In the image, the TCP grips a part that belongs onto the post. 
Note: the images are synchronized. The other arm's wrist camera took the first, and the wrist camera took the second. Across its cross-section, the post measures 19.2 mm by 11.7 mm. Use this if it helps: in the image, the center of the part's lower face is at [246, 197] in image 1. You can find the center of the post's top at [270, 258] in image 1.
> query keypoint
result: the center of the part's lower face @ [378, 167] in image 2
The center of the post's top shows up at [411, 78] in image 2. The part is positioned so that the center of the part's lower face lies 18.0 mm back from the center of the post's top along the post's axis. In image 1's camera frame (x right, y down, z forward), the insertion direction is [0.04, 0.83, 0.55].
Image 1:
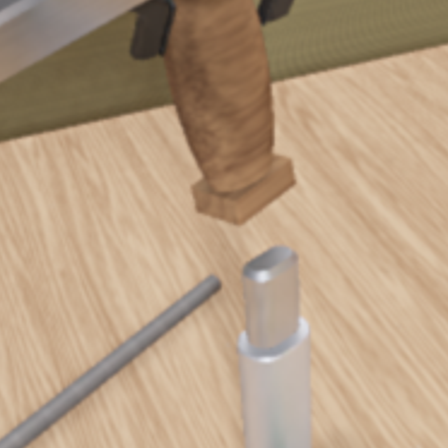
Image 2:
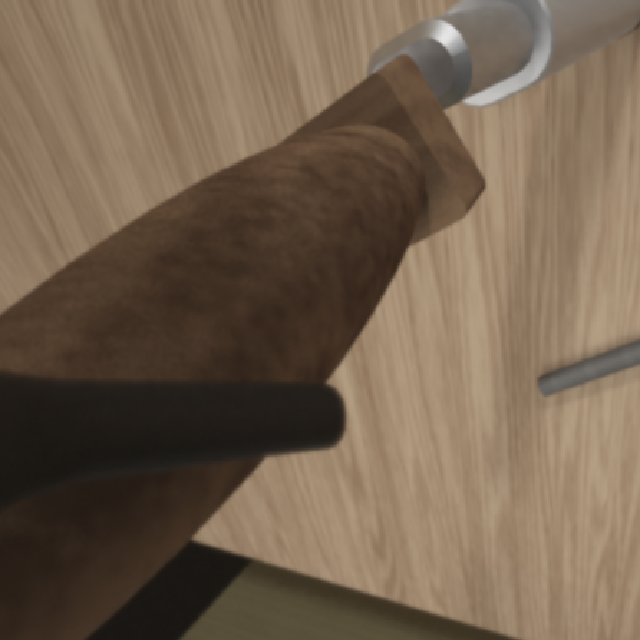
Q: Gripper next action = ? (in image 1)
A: Swing the part's rear end 8° right and 3° to the near side, pivoting on its leading end. Twist it 5° clockwise, as seen from its rear end. Move the part 6 mm right and 6 mm to the near side. Then slide it straight on.
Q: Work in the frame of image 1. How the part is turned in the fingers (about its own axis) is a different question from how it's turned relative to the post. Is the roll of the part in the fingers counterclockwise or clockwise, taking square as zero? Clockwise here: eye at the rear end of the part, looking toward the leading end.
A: Counterclockwise
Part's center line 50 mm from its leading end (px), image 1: [212, 40]
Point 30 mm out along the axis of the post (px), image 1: [266, 173]
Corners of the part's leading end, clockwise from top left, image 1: [194, 212], [252, 170], [298, 183], [240, 227]
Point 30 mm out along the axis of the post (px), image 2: [288, 125]
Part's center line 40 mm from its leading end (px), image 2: [207, 330]
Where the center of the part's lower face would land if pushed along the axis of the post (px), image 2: [438, 135]
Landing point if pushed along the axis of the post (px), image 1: [249, 247]
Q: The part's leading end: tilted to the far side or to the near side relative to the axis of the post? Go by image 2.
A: Far side
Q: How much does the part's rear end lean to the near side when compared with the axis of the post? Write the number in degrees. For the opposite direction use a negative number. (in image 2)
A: +4
